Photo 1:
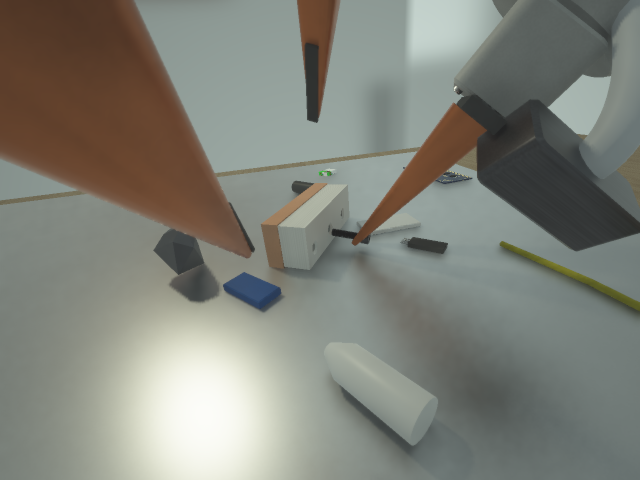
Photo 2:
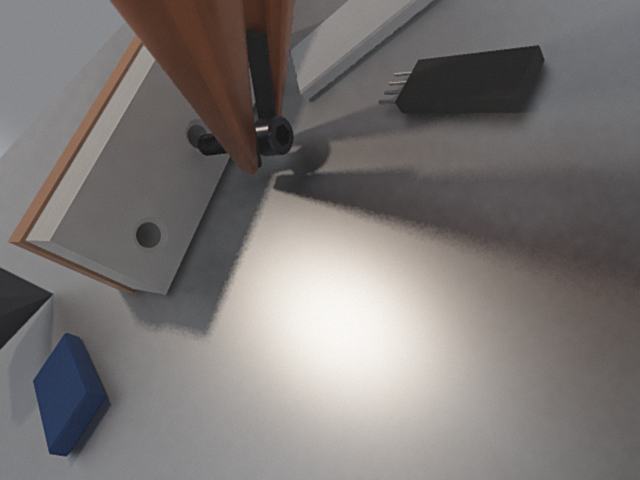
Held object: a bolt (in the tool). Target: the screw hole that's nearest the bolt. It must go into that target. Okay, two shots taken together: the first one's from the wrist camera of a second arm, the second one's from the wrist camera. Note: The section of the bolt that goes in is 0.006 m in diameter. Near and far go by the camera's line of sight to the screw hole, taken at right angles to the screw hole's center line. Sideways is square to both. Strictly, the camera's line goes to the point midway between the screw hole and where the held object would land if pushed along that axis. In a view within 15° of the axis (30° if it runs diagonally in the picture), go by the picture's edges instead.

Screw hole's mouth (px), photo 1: x=330, y=228
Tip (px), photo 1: x=332, y=231
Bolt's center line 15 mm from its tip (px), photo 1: x=351, y=235
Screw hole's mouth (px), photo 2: x=200, y=136
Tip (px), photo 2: x=205, y=145
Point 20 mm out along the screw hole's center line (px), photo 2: x=244, y=123
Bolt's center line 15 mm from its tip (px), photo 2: x=242, y=140
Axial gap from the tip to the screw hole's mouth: 2.9 mm
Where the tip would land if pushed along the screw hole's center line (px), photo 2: x=199, y=146
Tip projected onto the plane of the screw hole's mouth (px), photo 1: x=329, y=231
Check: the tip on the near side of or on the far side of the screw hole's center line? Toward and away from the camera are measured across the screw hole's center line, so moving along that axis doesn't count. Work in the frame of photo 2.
Near side
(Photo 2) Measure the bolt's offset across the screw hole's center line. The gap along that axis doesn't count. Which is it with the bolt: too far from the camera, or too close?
Too close to the camera, 1.4 mm.
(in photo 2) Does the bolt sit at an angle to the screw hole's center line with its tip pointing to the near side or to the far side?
Near side
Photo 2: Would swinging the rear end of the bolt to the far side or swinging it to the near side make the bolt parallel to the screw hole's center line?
Near side
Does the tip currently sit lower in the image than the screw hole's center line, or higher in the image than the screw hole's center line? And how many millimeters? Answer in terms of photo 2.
2.7 mm lower
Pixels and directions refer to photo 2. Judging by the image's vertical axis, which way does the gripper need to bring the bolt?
Up
